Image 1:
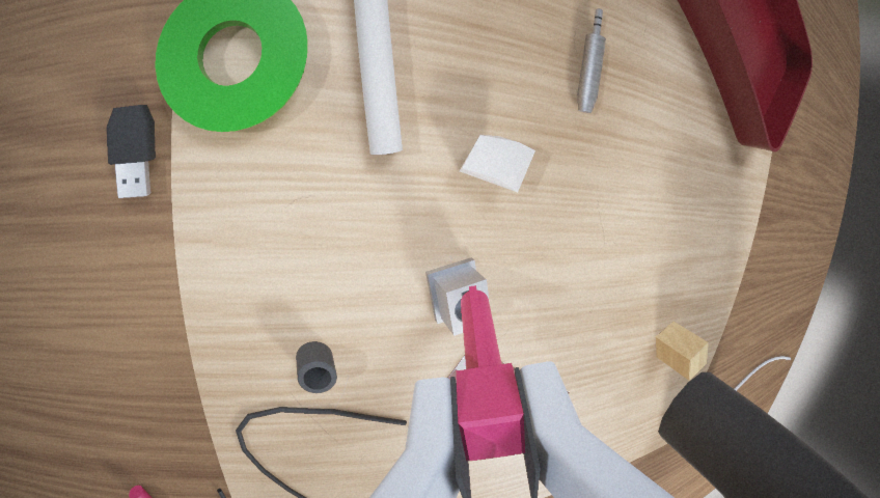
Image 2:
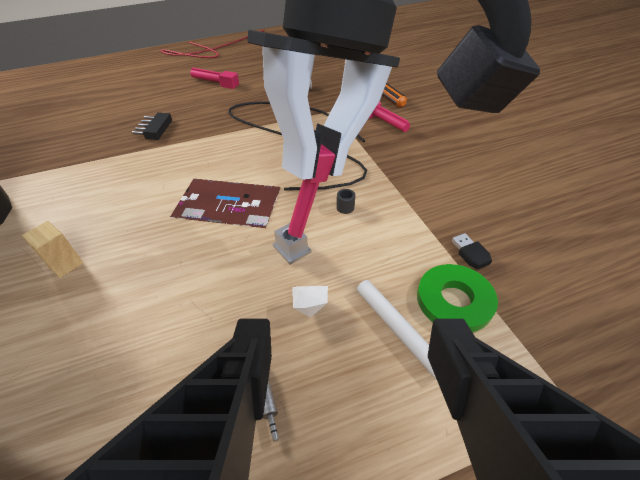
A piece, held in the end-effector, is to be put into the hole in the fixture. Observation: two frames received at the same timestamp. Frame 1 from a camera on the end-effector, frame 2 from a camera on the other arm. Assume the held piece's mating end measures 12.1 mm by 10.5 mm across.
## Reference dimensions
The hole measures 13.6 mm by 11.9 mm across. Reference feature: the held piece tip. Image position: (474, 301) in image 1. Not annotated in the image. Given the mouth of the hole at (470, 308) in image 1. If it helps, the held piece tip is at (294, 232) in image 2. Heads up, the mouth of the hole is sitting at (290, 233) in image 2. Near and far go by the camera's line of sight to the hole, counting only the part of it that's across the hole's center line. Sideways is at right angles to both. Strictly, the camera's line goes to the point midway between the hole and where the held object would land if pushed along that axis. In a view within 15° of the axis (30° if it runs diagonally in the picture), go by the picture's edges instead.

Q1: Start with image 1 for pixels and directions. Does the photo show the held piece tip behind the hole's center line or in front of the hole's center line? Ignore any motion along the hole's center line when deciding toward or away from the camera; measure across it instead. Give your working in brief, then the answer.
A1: Image 1: tip at (474, 301), hole at (470, 308)
Image 2: tip at (294, 232), hole at (290, 233)
Let g be the gap along the axis, d the offset away from image 1's camera, and s the offset to the right in image 1
s ≈ 3.0 mm
In image 1 it looks -0.6 mm out along the axis: 0.6 g + 0.8 d - 0.01 s = -0.6
In image 2 it looks 3.0 mm across the axis (right is positive): -0.86 d - 0.5 s = 3.0
Solving: g = 6.0 mm, d = -5.2 mm
Final answer: in front
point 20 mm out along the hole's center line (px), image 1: (493, 333)
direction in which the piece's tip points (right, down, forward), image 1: [0.00, -0.36, 0.93]
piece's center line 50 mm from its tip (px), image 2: (313, 172)
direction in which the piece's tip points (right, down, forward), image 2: [-0.27, 0.77, 0.58]
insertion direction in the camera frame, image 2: [0.02, 0.67, 0.74]
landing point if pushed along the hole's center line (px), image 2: (295, 238)
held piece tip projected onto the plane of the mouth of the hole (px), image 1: (468, 295)
